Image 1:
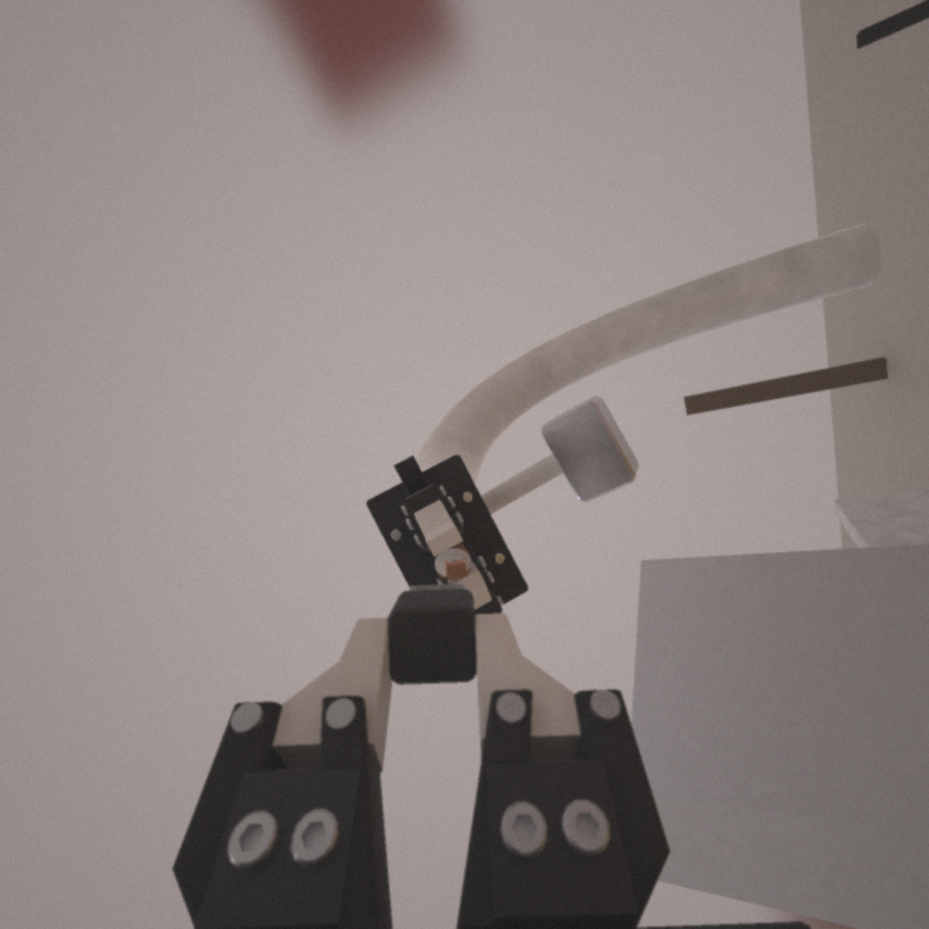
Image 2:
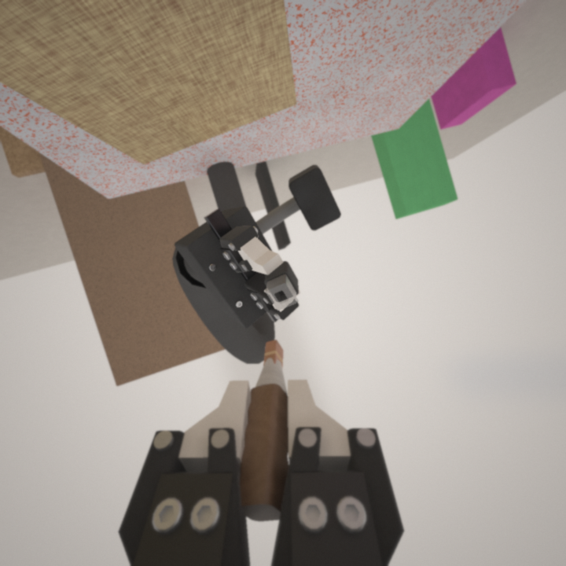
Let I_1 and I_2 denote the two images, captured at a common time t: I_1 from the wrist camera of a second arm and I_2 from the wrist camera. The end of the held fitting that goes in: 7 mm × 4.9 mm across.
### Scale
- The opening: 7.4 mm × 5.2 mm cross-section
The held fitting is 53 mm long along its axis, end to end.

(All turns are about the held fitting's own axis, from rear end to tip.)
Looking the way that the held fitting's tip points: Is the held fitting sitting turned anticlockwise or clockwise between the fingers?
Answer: anticlockwise
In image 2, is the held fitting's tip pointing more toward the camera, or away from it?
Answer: away
